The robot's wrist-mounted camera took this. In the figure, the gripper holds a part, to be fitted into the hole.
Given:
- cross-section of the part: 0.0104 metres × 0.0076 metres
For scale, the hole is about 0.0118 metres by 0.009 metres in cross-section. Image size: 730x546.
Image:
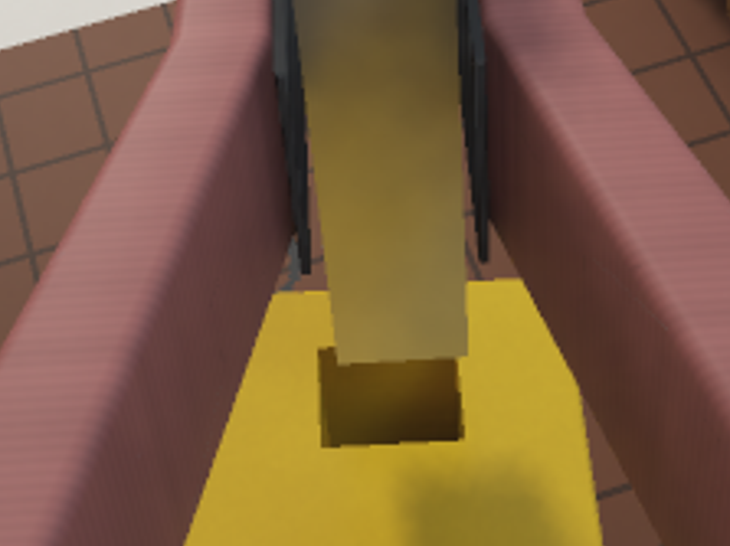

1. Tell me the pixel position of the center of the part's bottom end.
(399, 317)
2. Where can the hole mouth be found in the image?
(389, 392)
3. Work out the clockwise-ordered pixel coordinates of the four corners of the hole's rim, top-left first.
(316, 347), (455, 339), (465, 440), (320, 448)
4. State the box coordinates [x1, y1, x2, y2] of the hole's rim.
[316, 339, 465, 448]
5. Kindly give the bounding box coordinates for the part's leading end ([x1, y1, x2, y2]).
[333, 271, 468, 364]
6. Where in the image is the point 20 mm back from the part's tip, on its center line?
(388, 172)
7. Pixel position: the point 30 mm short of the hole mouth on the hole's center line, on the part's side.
(371, 180)
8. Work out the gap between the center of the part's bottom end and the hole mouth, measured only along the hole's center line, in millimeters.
9.0
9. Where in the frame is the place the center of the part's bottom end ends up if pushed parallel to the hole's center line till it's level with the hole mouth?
(404, 375)
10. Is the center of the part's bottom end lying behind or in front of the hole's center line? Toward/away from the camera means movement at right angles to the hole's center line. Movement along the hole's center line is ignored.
Behind
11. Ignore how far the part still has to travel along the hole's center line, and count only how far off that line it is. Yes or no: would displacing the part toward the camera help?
Yes
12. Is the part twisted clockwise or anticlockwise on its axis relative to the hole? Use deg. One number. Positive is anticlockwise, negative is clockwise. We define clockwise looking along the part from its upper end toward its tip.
0
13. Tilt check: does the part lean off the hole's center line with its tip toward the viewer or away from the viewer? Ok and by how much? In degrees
0°
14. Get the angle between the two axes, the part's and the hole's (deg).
0
